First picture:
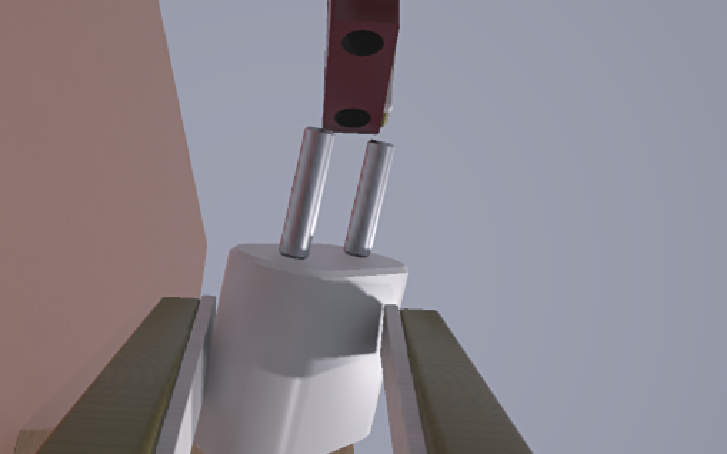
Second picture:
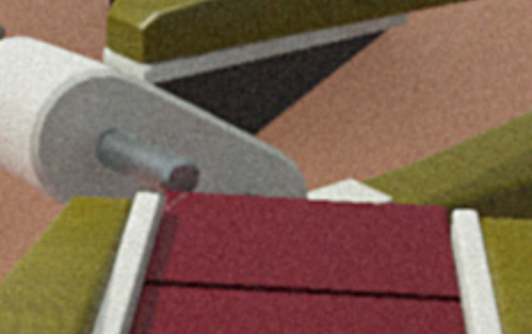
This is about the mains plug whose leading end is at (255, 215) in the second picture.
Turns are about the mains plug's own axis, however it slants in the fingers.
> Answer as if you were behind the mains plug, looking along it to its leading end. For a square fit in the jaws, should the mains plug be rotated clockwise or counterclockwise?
Clockwise
